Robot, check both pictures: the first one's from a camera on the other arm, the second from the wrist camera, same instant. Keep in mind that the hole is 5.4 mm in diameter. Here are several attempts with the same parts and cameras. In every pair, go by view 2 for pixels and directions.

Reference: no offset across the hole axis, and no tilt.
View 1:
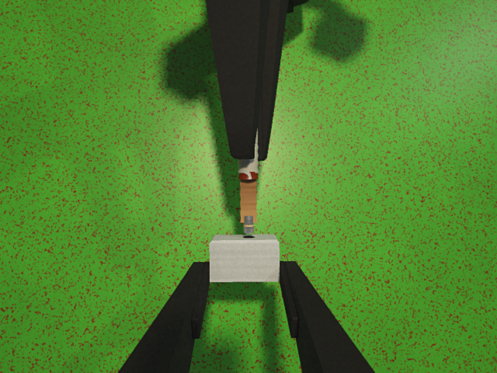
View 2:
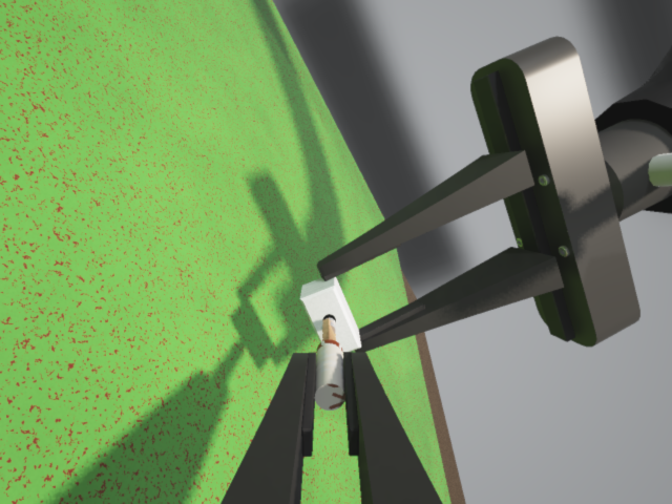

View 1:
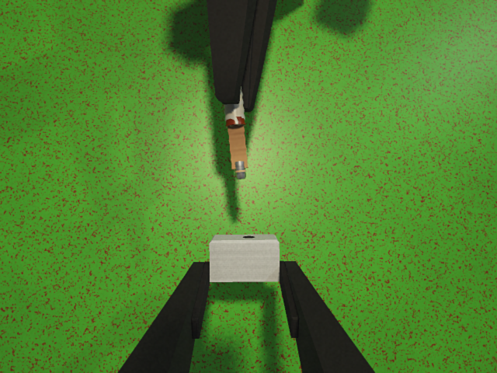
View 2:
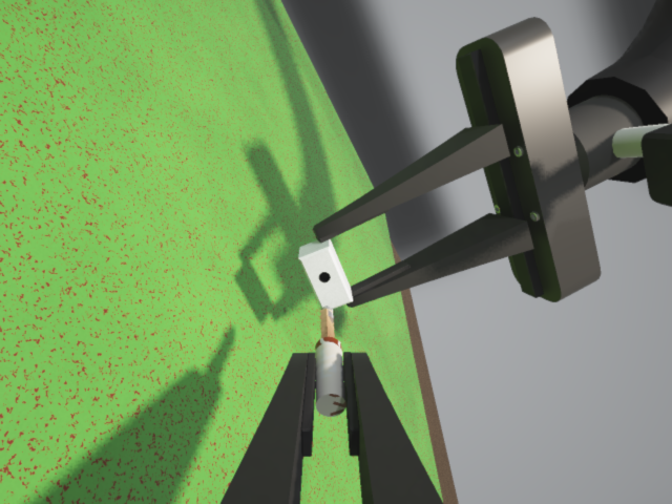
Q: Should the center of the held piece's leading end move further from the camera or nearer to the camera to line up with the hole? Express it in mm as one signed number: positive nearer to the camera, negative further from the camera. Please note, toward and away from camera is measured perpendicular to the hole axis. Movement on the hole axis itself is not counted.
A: +3
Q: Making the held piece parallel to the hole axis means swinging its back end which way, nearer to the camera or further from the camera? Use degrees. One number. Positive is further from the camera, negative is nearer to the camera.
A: -6
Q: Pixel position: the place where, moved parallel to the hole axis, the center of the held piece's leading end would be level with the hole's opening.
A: [325, 283]
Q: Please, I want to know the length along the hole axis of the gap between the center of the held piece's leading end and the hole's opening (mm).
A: 26

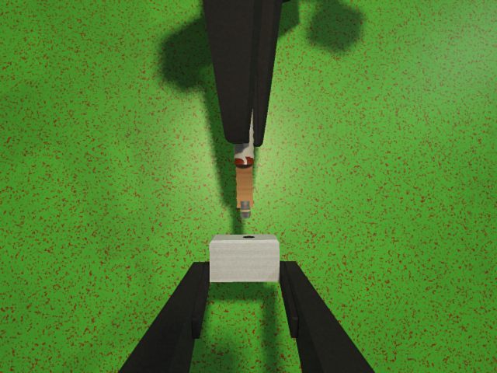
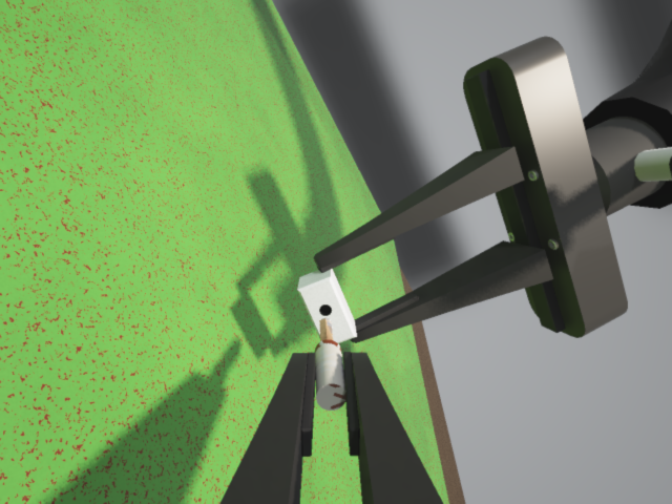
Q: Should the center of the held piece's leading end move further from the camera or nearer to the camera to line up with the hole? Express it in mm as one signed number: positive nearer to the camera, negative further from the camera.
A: +2
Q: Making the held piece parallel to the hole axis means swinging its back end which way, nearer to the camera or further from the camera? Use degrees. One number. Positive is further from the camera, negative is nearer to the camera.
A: 0
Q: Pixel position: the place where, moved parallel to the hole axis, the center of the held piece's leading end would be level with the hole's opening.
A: [325, 313]
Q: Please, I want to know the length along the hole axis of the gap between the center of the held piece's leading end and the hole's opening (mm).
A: 8
